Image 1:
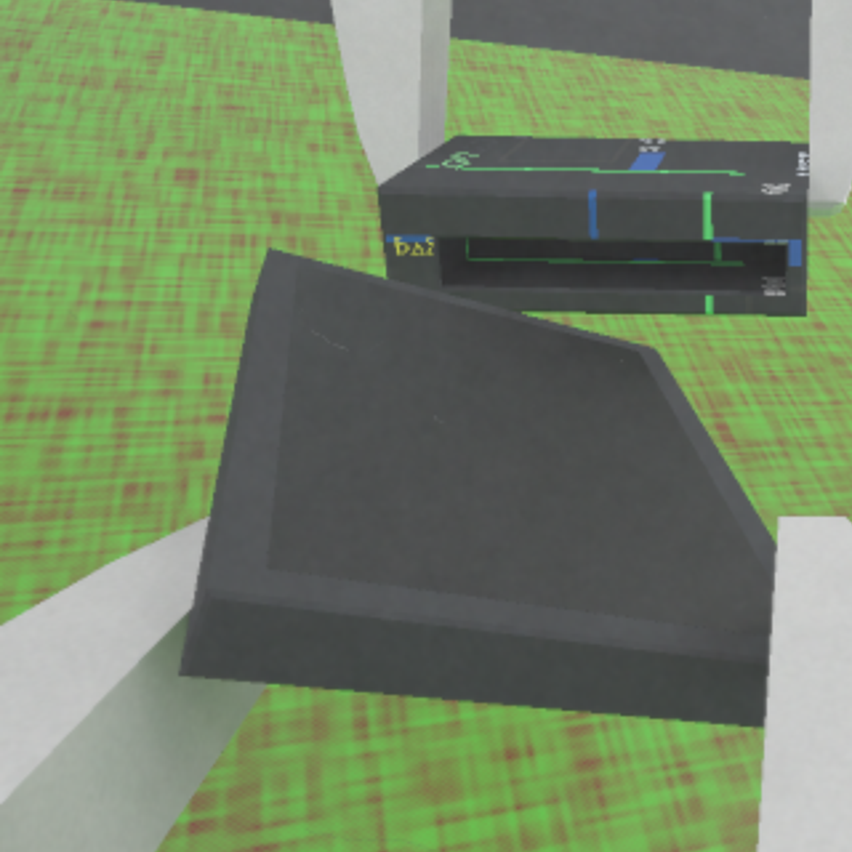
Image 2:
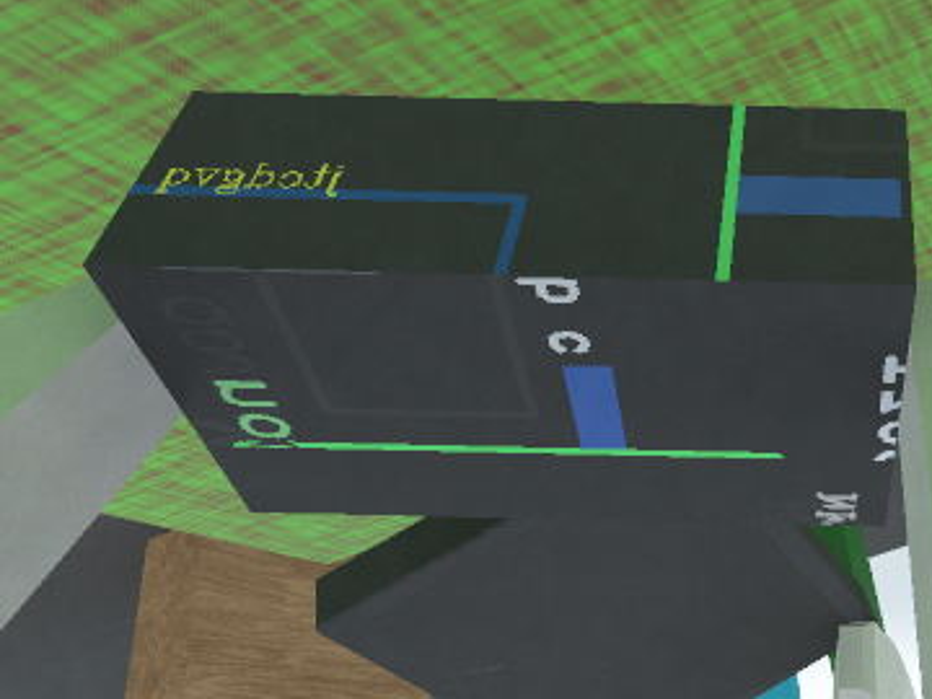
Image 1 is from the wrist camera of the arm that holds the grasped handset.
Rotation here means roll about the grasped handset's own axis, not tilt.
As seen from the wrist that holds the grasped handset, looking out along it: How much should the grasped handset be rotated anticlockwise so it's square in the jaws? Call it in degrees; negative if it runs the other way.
+23
